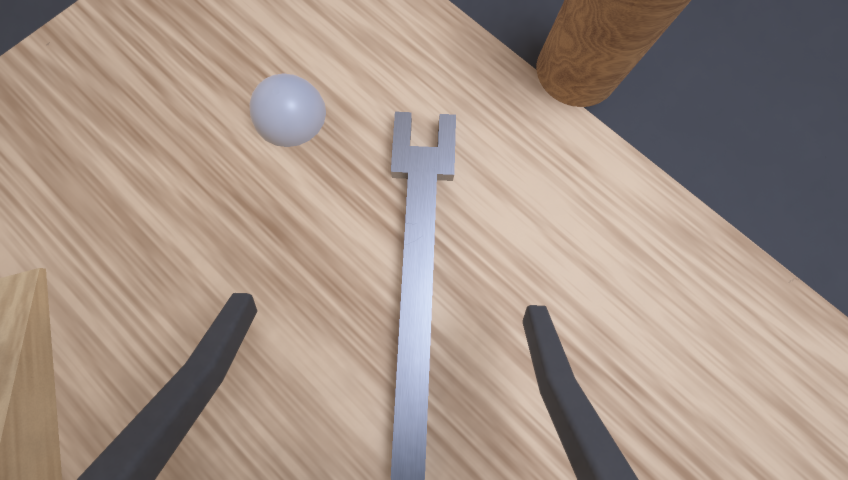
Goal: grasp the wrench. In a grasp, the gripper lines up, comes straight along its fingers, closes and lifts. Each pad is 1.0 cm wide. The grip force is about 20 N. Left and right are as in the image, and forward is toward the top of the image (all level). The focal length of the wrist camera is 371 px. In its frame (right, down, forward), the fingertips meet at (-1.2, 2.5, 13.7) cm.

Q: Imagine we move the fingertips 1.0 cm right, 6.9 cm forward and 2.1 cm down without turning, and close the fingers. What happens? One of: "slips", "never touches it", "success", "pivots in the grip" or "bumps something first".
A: never touches it
